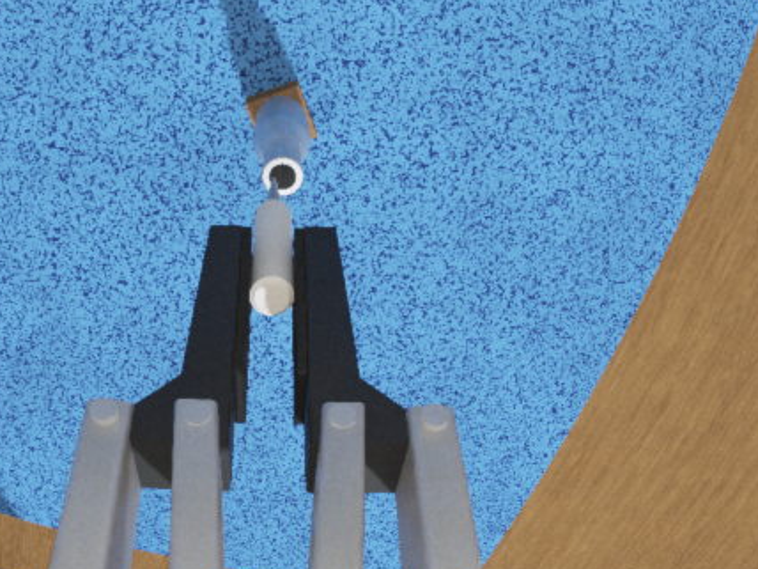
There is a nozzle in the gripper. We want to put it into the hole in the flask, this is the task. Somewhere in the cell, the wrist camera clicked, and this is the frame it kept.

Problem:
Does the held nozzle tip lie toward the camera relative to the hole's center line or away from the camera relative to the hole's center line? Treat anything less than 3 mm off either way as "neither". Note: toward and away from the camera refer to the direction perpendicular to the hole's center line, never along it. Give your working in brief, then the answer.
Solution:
Tip at [273, 178], hole at [282, 176]
Gap along the axis ≈ 13.9 mm
Pushed straight in, it lands at [274, 164]
Its miss has a component of 12.8 px toward the camera
Scale that way ≈ 3.07 px/mm
Offset = 12.8 / 3.07 = 4.2 mm
Answer: Toward
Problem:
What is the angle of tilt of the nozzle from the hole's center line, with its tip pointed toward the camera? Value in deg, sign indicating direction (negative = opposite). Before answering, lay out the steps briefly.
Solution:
If it were straight, the nozzle would be seen about 19° from end-on
It's seen about 19° from end-on
Its tail end leans 19 - 19 = 0°
Answer: 0
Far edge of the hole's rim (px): [282, 190]
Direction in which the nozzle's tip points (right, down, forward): [0.03, -0.44, 0.90]
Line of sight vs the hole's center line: 19°
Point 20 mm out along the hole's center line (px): [283, 199]
